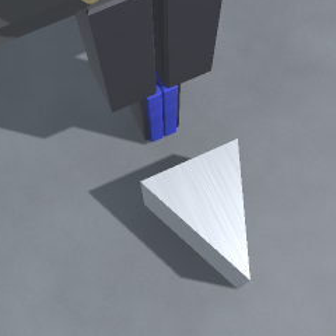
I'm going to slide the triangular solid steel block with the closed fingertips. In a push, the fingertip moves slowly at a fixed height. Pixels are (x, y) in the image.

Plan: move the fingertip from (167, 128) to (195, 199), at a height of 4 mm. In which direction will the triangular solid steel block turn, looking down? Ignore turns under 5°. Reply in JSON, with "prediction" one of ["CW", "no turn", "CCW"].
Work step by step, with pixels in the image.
In the image, it goes mostly down.
The center of mass is at (205, 209). Projected to the push's height, it's at (204, 216).
The push's line passes through the center of mass.
Pushing down, through the center of mass, slides it with almost no turn.
Answer: {"prediction": "no turn"}
